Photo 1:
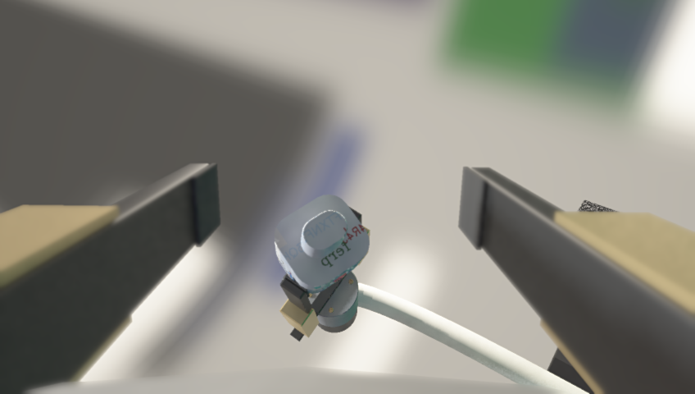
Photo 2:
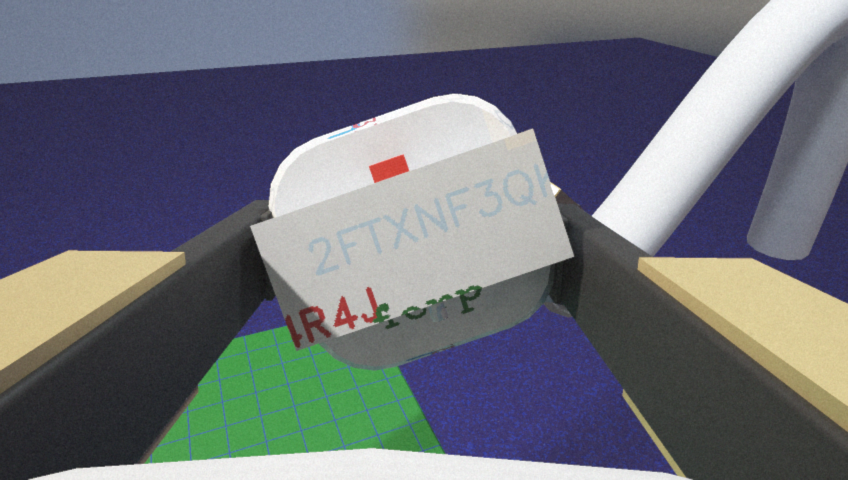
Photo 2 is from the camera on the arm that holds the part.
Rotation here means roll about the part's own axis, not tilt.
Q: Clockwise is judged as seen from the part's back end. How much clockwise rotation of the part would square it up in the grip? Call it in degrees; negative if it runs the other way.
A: +20

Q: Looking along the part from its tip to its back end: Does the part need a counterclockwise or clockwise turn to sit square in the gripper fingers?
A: Counterclockwise

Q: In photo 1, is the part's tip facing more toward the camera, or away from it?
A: Toward

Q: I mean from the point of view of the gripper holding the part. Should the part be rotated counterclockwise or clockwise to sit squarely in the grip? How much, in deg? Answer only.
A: Clockwise, 20°

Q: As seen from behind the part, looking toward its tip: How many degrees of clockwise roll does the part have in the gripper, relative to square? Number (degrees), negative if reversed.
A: -20

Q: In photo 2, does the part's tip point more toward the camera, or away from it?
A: Away
